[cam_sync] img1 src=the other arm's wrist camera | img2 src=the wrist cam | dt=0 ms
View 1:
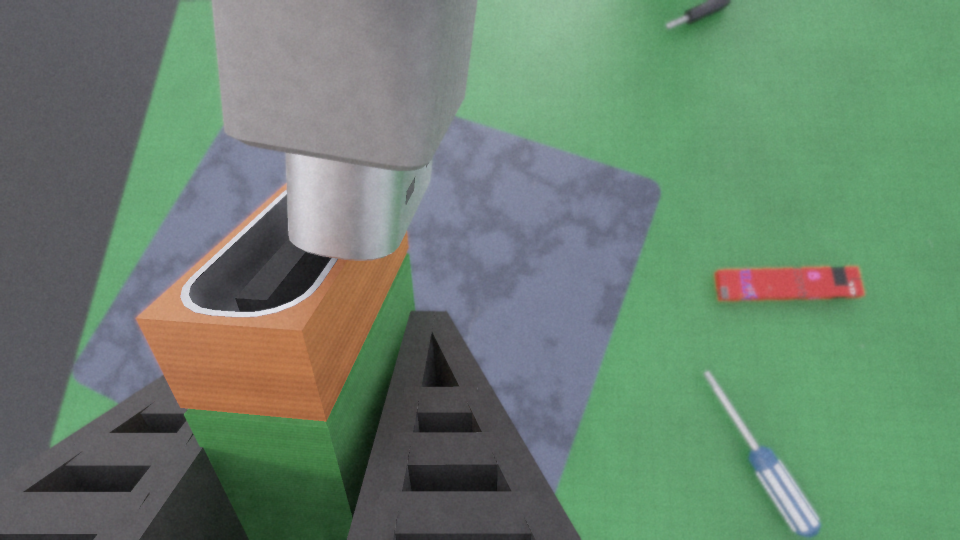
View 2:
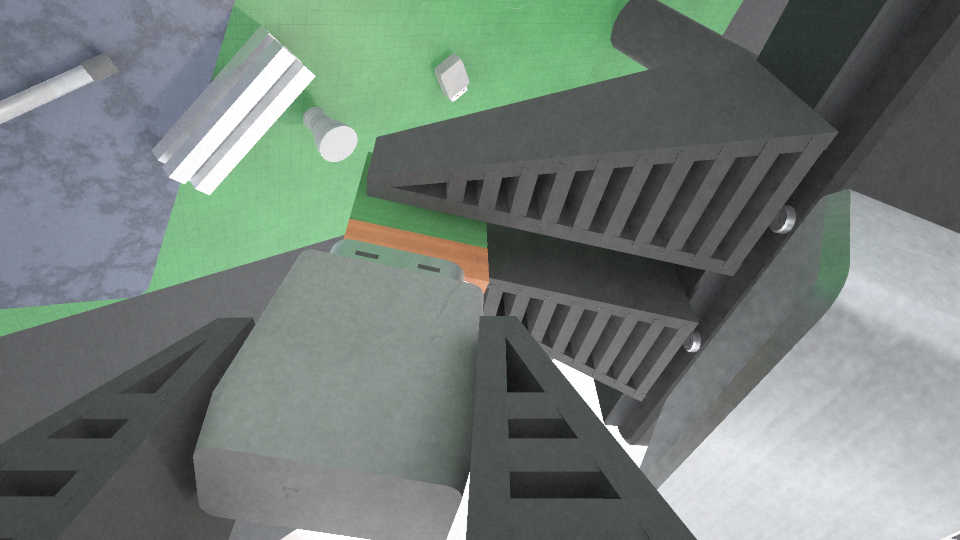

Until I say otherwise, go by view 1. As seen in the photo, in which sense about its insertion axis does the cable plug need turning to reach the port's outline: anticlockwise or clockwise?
clockwise

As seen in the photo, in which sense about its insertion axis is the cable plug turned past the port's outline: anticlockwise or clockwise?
anticlockwise

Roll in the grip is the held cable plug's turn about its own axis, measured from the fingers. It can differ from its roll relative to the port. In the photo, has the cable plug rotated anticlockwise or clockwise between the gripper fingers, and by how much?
It has rotated 15° clockwise between the fingers.

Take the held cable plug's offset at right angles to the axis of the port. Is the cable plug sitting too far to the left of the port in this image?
No

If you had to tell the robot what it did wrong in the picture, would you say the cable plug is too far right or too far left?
I'd say it's too far right.

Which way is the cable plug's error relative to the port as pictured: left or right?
Right

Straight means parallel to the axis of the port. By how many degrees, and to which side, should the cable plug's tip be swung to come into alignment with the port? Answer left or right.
10 degrees, right
